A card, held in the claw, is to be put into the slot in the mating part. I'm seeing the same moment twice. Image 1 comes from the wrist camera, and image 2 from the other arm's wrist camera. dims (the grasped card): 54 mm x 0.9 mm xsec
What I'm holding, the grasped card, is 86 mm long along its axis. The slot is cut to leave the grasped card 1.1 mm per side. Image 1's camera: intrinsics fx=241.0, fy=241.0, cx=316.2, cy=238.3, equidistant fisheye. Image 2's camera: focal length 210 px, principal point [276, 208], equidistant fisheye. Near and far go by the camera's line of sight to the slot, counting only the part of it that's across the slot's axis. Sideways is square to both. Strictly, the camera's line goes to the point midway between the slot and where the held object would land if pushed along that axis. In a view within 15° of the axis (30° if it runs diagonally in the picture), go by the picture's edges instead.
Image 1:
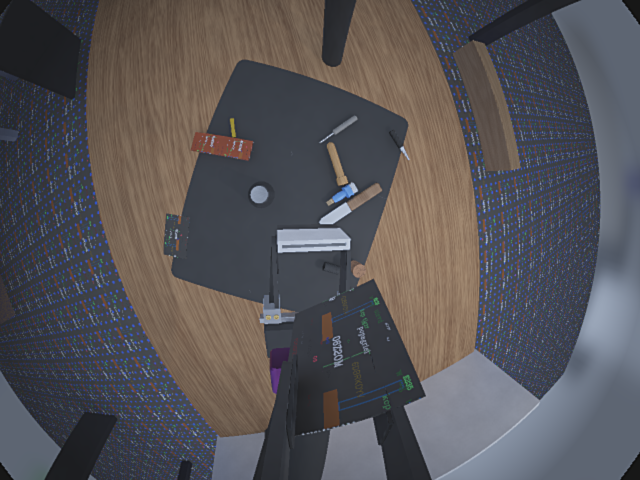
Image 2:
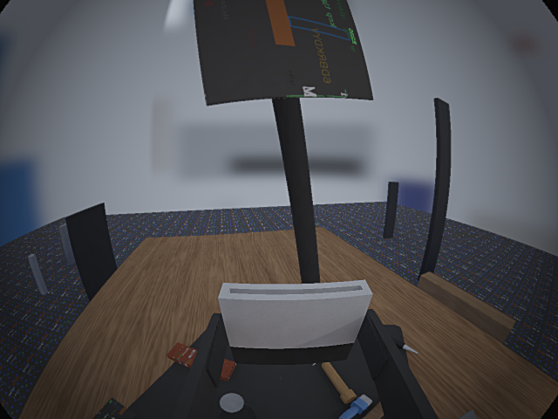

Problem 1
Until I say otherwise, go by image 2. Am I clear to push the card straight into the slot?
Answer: No. Swing the card's tail end 10.0° right, pivoting on its tip. Twist it 28.5° clockwise, as seen from its tail end. Move the card 2.1 mm left and 9.3 mm away from the camera. Then guide it straight in.
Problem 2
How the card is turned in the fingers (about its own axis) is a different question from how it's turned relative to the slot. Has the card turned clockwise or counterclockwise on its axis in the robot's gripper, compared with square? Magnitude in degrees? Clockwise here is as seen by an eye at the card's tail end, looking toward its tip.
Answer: Counterclockwise, 28.5°
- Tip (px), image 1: [333, 297]
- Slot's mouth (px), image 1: [314, 245]
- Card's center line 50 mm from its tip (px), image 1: [339, 354]
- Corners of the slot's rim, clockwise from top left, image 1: [281, 245], [346, 242], [346, 245], [282, 248]
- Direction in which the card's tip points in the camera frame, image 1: [0.01, -0.28, 0.96]
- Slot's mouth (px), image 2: [297, 291]
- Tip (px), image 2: [312, 97]
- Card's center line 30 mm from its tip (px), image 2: [290, 5]
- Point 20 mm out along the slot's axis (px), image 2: [300, 250]
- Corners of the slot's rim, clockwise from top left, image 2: [229, 288], [360, 285], [362, 289], [228, 293]
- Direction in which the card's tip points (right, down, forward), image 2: [0.17, 0.94, 0.31]
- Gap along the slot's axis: 69.5 mm
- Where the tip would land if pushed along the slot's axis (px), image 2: [301, 308]
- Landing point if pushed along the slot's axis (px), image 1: [315, 255]
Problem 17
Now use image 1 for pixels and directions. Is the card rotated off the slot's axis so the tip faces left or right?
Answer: Right
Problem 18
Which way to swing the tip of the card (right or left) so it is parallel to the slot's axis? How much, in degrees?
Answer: Left, 8.6°
